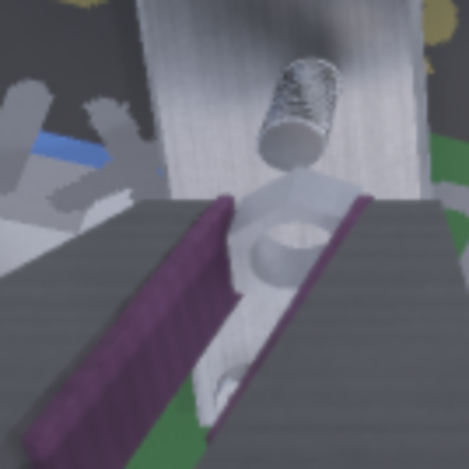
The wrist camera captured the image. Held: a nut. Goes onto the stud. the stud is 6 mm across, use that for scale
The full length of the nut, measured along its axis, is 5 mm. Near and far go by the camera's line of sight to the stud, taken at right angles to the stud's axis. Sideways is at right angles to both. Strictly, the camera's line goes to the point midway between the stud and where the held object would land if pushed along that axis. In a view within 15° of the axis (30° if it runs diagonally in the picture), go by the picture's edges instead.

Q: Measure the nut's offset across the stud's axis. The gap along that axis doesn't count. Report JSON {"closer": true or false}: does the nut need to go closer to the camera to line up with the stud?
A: {"closer": true}
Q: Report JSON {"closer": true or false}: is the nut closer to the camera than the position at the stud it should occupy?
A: {"closer": false}
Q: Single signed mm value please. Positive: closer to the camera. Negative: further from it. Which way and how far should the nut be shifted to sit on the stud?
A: 2.2
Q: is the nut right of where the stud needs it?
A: yes
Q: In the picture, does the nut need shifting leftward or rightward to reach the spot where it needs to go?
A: It needs shifting leftward.
